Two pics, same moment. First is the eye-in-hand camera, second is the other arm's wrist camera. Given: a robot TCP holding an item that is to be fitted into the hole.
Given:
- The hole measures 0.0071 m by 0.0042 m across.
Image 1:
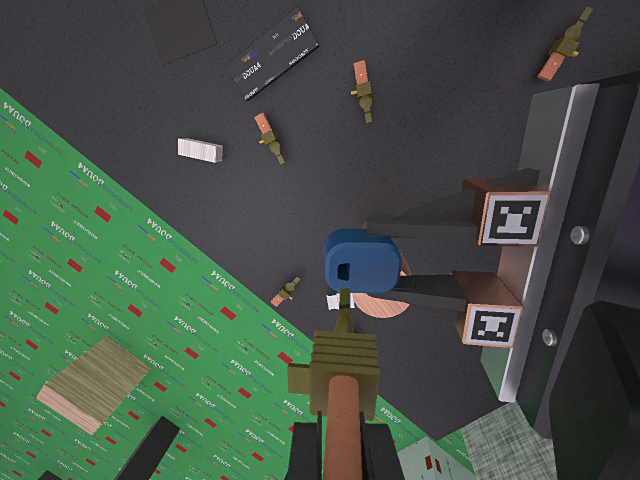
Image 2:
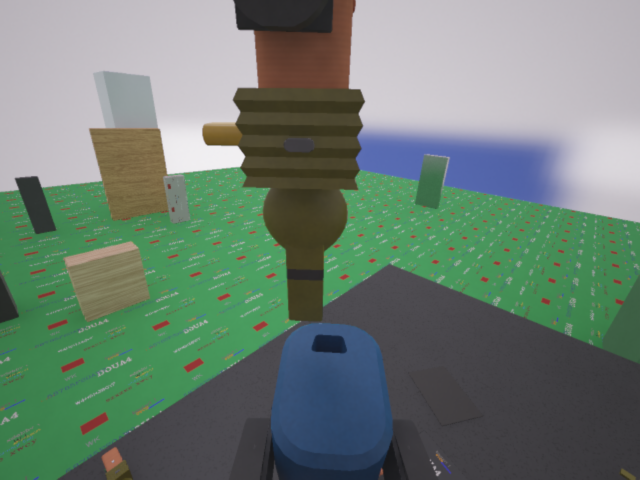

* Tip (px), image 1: [344, 295]
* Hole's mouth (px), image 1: [343, 271]
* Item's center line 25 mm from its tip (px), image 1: [343, 351]
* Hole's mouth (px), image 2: [329, 343]
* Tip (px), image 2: [306, 315]
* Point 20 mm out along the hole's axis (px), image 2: [335, 264]
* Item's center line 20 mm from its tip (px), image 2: [305, 216]
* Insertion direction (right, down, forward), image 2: [-0.03, 0.85, 0.52]
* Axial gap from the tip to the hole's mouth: 7.7 mm
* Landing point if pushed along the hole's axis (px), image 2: [305, 342]
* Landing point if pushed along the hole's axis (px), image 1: [342, 283]

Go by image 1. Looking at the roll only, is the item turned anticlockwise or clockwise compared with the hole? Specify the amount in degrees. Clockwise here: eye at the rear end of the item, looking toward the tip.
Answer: 0°

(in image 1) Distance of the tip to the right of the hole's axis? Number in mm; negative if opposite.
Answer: -0.9

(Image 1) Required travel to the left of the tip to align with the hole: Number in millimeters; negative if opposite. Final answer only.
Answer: -0.9

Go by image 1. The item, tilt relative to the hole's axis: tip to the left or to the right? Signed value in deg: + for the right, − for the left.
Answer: 5

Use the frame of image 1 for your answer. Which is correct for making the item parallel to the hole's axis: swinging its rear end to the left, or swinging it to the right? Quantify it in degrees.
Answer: 5° right

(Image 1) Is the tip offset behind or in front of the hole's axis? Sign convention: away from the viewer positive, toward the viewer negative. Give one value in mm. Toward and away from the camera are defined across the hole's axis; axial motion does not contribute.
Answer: 4.7

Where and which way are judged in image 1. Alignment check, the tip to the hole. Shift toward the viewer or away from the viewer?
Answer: Toward
